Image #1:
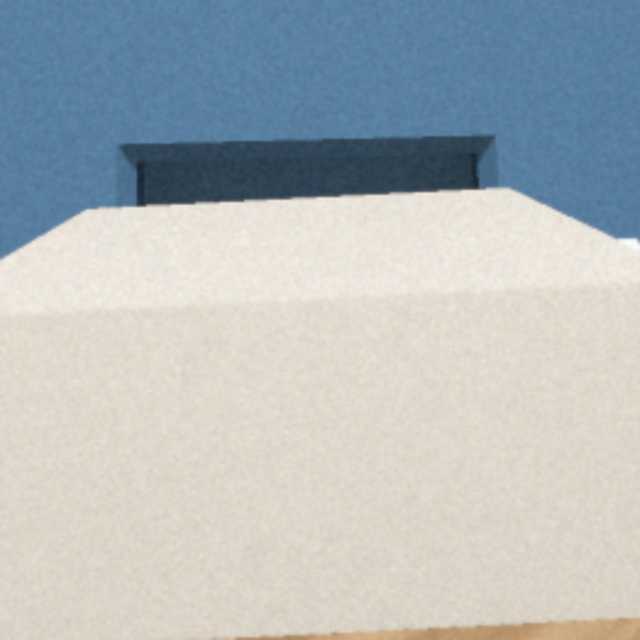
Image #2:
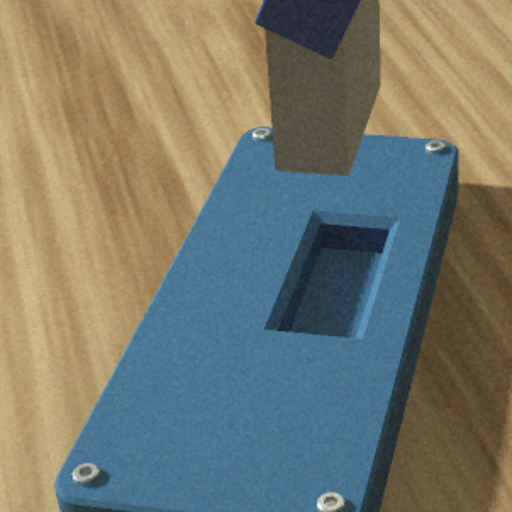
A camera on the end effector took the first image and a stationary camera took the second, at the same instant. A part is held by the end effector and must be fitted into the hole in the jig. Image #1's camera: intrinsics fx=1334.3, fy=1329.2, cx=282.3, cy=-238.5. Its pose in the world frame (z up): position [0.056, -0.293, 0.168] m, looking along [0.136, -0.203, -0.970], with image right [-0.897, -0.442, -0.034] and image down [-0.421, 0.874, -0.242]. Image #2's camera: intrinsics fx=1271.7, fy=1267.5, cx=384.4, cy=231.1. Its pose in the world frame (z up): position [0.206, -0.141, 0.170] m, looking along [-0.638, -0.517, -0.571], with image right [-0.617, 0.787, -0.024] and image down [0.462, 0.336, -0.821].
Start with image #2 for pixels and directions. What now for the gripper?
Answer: It's lined up and straight, so push it straight in.
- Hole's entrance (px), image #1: (307, 232)
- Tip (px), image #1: (302, 282)
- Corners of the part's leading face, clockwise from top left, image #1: (87, 209), (508, 188), (522, 356), (89, 378)
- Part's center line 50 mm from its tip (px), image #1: (306, 436)
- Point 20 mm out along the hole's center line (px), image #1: (304, 254)
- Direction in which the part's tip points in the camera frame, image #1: [0.01, 0.24, 0.97]
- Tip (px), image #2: (331, 125)
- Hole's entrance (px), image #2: (336, 270)
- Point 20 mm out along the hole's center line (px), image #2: (331, 187)
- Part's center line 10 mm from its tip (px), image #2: (328, 77)
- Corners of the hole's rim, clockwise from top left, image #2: (319, 216), (389, 222), (354, 331), (276, 324)
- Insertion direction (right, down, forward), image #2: [0.02, 0.82, 0.57]
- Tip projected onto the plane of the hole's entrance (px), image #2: (339, 270)
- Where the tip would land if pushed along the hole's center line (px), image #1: (308, 238)
